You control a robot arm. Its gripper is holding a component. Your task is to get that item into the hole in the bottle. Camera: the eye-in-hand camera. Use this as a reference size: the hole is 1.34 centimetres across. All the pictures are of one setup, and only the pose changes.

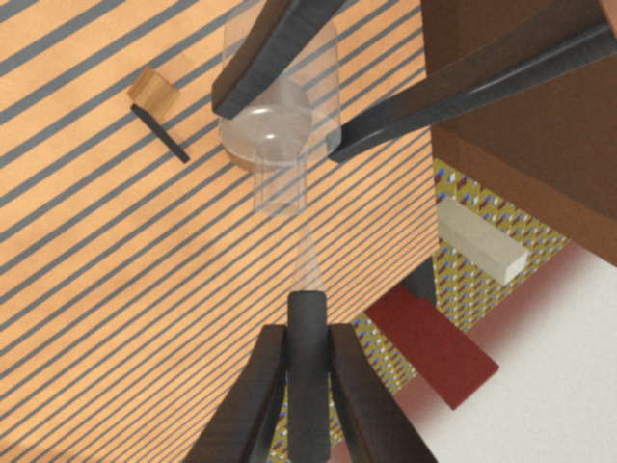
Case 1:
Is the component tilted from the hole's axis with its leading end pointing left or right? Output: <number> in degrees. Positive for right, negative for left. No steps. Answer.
0

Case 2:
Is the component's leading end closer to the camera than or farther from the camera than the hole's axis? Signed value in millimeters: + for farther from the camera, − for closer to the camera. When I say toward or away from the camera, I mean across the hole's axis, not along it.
-12.0

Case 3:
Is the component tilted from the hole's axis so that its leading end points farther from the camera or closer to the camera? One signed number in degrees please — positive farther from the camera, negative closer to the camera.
0

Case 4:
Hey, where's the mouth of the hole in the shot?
(280, 208)

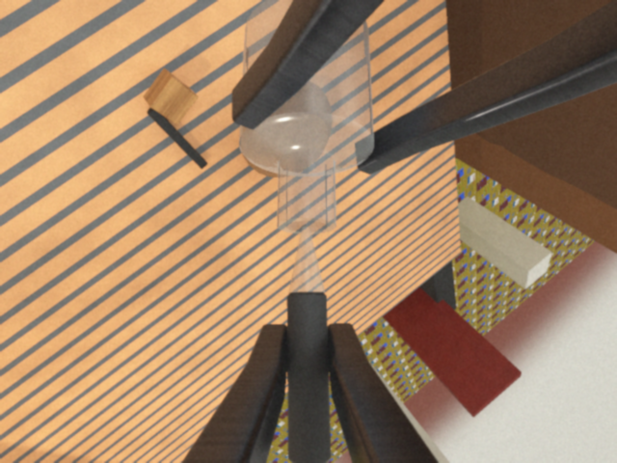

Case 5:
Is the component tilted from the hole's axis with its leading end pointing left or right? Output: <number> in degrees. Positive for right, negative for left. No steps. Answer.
-1

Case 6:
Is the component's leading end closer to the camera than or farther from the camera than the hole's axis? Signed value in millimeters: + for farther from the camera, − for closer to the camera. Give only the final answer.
-1.8

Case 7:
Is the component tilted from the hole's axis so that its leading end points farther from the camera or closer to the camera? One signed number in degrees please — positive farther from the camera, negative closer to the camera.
-3

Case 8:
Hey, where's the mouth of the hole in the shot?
(306, 226)

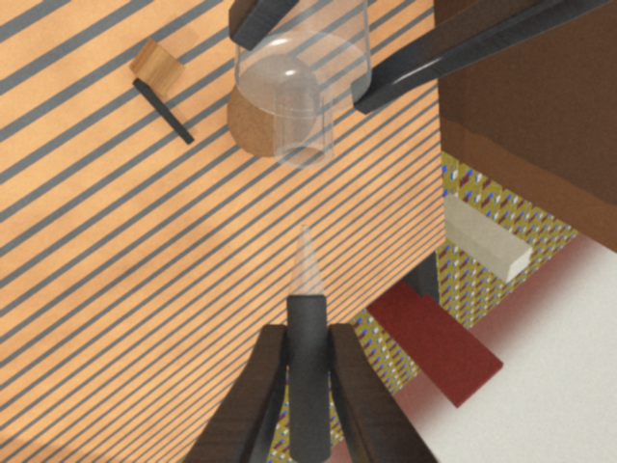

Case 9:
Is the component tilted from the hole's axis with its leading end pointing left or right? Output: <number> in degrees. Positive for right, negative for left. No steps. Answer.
-1

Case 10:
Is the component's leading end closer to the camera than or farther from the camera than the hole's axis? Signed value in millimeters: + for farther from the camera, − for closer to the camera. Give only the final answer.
2.2

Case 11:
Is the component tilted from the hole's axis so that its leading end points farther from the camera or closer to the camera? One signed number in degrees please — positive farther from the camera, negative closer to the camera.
-9

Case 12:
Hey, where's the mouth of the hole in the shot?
(303, 156)

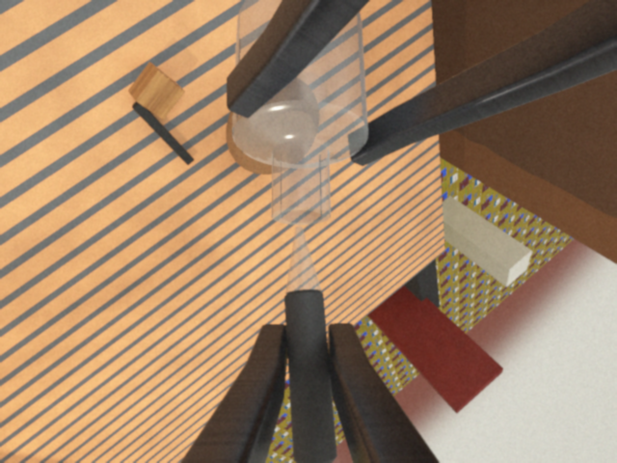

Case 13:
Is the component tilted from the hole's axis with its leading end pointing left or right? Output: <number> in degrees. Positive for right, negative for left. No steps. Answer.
-4

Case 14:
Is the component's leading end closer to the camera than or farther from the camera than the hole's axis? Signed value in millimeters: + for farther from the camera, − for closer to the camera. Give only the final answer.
2.4

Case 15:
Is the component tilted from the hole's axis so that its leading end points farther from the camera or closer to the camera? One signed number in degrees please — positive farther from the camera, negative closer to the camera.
2

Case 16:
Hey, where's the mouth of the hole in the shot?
(301, 216)

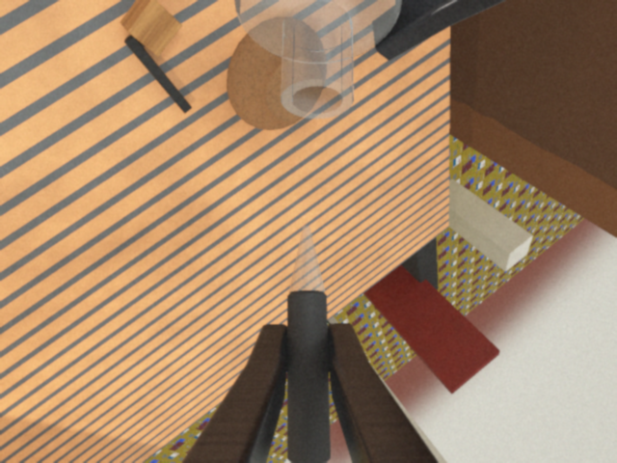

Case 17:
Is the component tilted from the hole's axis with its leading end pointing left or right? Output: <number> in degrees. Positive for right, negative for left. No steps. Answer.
-1

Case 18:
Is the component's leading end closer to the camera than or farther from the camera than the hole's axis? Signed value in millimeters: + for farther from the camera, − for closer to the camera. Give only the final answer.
31.2

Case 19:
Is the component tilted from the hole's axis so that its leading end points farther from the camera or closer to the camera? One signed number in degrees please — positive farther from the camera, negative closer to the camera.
2

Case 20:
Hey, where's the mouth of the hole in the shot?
(317, 100)

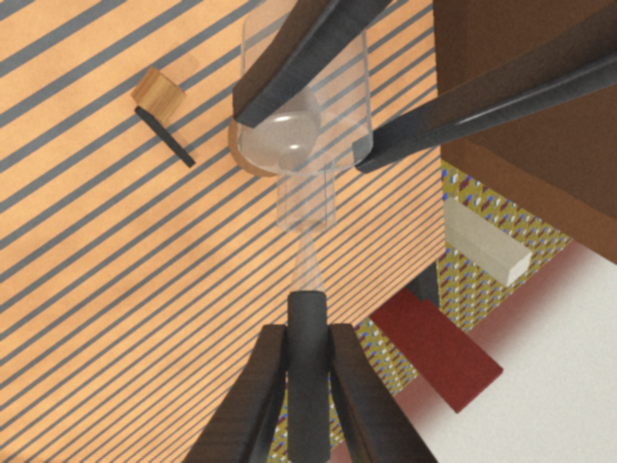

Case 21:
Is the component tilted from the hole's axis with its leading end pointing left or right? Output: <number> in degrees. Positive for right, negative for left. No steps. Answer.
0

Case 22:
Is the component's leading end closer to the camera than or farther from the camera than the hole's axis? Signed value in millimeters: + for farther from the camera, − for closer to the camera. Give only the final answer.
0.0

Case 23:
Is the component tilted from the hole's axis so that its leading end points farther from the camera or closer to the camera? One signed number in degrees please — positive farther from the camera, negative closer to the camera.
0

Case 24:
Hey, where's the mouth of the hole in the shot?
(306, 226)
